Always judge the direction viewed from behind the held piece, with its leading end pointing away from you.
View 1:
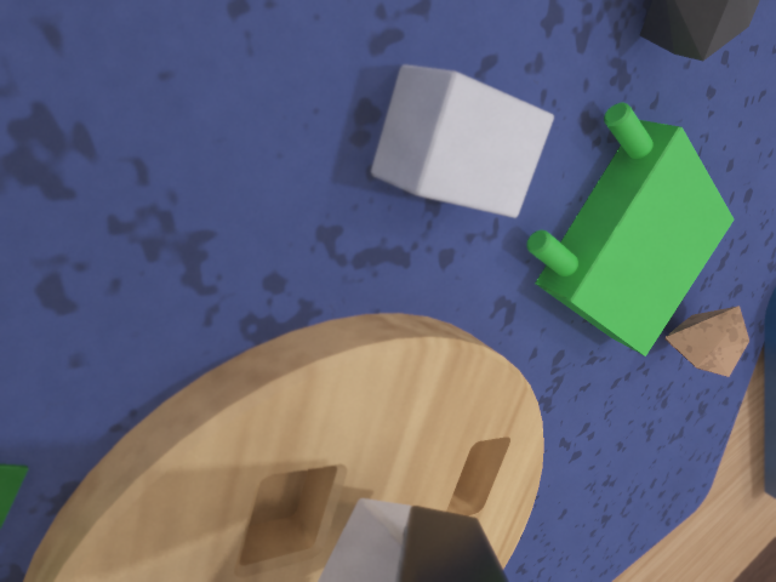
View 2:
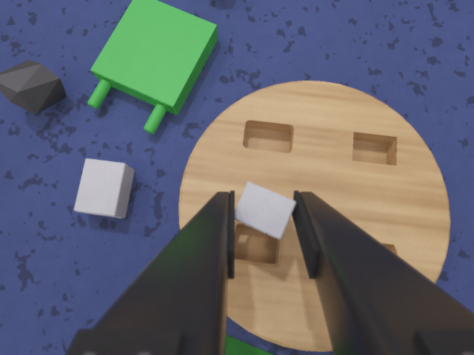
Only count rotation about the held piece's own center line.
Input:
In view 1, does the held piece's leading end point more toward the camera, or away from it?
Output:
Away

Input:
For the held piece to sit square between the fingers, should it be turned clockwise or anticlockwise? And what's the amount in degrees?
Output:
Anticlockwise, 24.1 degrees
